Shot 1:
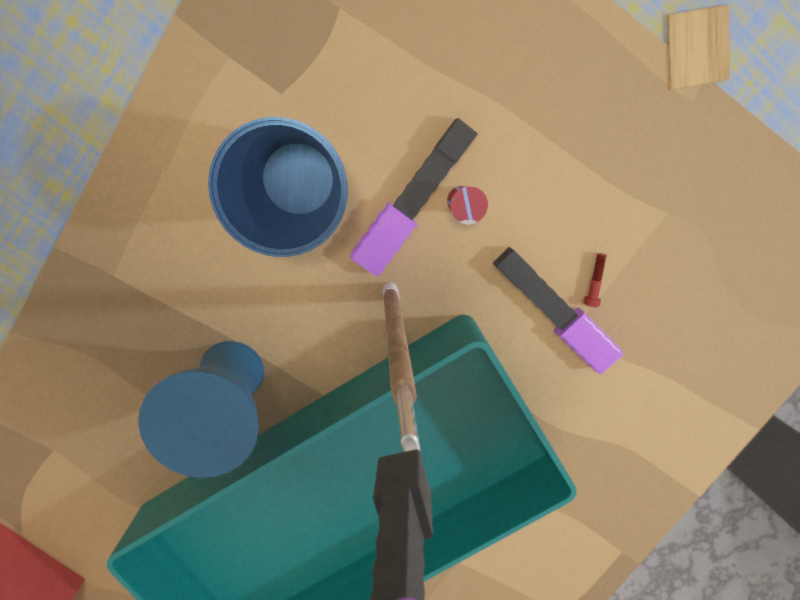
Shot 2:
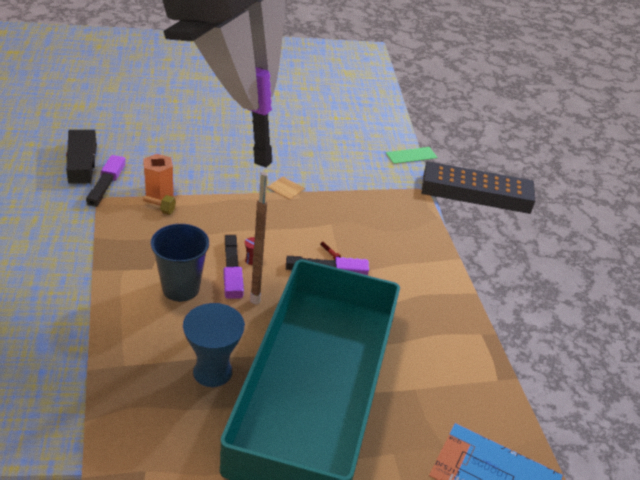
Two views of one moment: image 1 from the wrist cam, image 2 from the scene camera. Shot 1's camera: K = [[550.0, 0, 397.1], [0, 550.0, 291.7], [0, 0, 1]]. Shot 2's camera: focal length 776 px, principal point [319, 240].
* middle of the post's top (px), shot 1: [410, 446]
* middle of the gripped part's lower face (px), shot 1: [404, 475]
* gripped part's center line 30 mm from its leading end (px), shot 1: [400, 571]
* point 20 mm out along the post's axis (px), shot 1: [417, 500]
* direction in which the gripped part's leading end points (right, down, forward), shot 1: [0.03, -0.19, 0.98]
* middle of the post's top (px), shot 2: [264, 173]
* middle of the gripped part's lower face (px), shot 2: [263, 163]
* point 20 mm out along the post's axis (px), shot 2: [265, 151]
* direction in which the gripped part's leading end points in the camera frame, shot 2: [0.01, 0.77, 0.64]
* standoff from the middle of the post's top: 11 mm
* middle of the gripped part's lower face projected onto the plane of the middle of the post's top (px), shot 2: [262, 174]
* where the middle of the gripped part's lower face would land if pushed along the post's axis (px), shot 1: [401, 449]
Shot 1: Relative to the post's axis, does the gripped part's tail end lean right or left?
left
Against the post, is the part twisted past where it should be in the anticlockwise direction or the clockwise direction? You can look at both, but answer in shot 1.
clockwise
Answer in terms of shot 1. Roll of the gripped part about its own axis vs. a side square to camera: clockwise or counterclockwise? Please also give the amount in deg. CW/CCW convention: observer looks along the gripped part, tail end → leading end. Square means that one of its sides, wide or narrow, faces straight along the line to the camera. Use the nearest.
counterclockwise, 17 degrees
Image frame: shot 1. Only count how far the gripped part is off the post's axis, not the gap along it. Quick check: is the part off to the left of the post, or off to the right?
It's off to the left.
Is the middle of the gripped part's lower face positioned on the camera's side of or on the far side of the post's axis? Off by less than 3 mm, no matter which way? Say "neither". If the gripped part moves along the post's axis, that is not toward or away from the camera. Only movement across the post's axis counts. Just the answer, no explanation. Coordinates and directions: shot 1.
neither
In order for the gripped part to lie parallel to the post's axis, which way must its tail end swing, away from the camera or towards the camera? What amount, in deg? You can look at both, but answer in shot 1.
away, 5 degrees
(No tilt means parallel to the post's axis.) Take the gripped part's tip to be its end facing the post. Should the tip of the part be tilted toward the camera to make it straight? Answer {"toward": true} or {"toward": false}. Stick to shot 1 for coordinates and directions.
{"toward": true}
